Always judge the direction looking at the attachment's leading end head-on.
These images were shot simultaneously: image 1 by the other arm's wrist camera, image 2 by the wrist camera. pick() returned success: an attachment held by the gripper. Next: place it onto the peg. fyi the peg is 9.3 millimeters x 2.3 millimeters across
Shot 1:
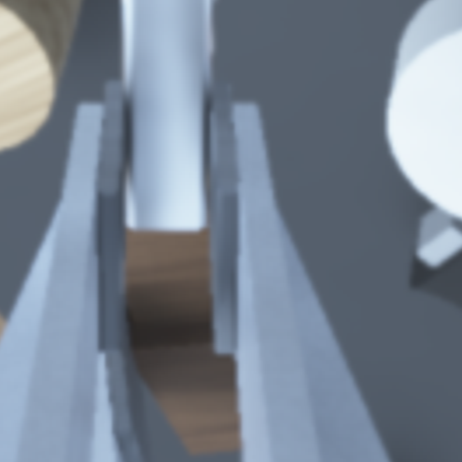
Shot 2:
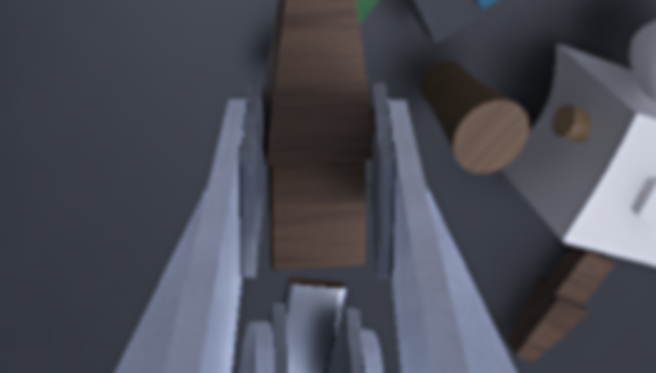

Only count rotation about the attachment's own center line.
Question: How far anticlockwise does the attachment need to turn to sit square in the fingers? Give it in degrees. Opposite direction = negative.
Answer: +7
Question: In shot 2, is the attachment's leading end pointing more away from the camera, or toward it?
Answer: away
